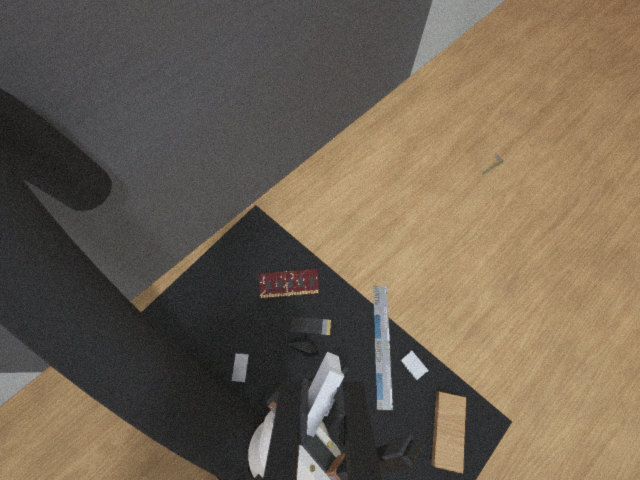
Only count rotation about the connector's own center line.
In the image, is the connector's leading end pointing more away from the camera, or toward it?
Away
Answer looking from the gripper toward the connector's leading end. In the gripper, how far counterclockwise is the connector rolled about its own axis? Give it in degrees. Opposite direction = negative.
-24
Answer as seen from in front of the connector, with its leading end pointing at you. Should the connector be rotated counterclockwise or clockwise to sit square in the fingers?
Clockwise
